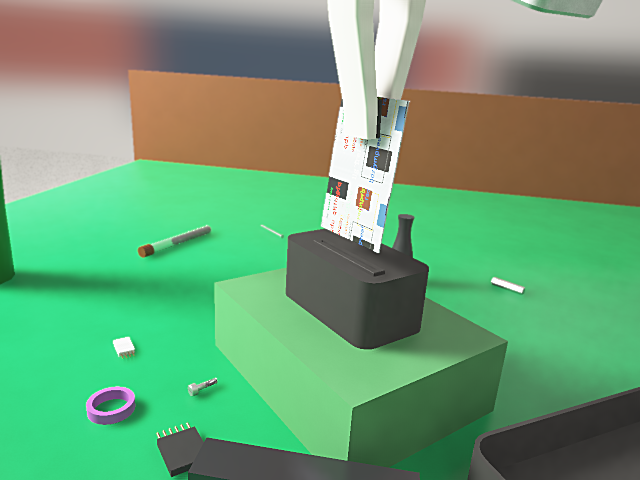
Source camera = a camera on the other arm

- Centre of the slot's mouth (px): [347, 254]
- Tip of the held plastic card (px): [348, 239]
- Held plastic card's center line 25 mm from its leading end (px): [355, 199]
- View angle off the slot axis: 69.1°
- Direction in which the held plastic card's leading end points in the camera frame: [-0.15, 0.95, 0.27]
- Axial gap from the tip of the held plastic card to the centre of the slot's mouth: 10 mm
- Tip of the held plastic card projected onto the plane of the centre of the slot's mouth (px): [347, 254]
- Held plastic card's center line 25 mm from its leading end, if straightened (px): [351, 199]

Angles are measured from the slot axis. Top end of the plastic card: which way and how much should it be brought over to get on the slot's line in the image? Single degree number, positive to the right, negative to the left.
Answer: -5.2°

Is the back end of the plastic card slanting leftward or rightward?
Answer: It slants rightward.

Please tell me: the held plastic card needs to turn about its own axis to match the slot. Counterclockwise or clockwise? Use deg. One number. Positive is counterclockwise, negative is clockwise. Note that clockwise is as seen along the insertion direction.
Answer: -2.9

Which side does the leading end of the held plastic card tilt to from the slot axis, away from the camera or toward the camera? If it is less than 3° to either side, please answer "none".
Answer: Toward
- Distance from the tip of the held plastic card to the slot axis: 0 mm
